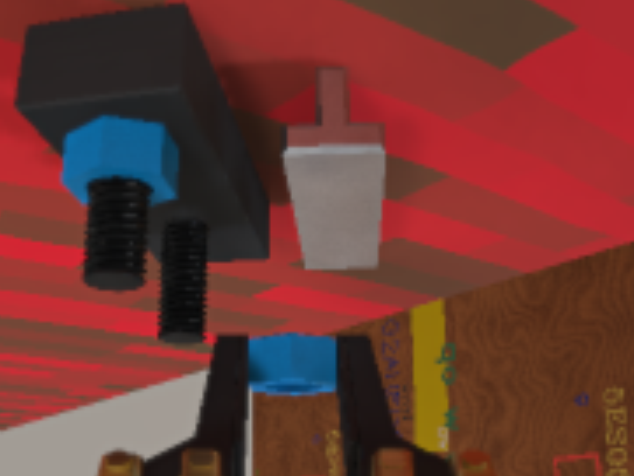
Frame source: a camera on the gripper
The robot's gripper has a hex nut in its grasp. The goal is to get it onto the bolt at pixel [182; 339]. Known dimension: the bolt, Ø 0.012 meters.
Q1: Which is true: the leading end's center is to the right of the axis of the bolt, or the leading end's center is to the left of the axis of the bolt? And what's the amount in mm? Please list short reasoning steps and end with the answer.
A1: Leading end at (292,343), bolt at (182,339)
Gap along the axis ≈ 2.3 mm
Pushed straight on, it lands at (292,333)
Its miss has a component of 110.9 px to the right
Scale that way ≈ 4.32 px/mm
Offset = 110.9 / 4.32 = 25.7 mm
Answer: 25.7 mm right
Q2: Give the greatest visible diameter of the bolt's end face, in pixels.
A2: 48
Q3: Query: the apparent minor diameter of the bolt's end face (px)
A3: 10
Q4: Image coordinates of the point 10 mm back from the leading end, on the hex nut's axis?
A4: (293,386)
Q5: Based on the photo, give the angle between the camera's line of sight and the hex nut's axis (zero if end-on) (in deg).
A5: 78
